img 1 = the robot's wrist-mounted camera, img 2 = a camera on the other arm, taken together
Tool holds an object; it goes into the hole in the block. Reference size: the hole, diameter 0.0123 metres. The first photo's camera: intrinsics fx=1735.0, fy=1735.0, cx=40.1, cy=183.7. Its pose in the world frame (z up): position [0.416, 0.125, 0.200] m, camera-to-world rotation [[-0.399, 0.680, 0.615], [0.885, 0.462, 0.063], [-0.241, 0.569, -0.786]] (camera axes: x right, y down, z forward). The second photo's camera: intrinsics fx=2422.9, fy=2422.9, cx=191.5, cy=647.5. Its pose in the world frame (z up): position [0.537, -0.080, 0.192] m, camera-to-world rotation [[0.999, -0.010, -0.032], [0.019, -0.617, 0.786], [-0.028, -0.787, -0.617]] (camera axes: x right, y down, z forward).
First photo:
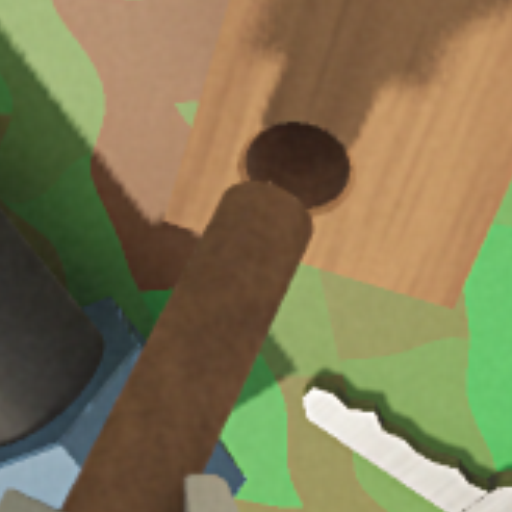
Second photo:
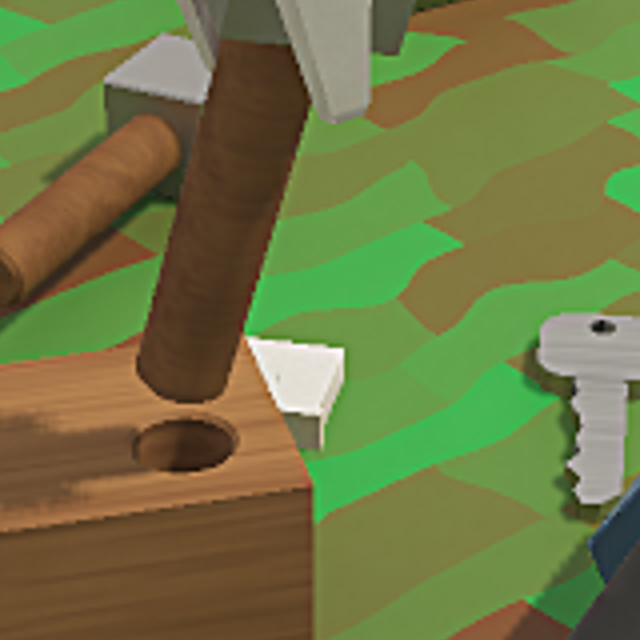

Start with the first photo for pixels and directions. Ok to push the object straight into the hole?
Not yet. Swing the object's back end 9.8° right and 12.2° towards the camera, pivoting on its tip. Move the object 2.0 mm right and 0.6 mm away from the camera. Then push it straight in.
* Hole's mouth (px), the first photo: (296, 169)
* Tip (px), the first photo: (269, 211)
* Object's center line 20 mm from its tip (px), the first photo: (205, 342)
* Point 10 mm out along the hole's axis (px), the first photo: (285, 220)
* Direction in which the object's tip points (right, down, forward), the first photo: [0.42, -0.68, 0.61]
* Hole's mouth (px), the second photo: (182, 441)
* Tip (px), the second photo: (179, 379)
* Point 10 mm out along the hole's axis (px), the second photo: (179, 369)
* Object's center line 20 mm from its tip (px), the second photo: (219, 239)
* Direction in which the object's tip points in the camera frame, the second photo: [-0.22, 0.70, 0.68]
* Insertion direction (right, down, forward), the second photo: [0.03, 0.79, 0.62]
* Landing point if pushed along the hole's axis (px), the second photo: (182, 450)
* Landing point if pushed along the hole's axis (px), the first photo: (281, 161)
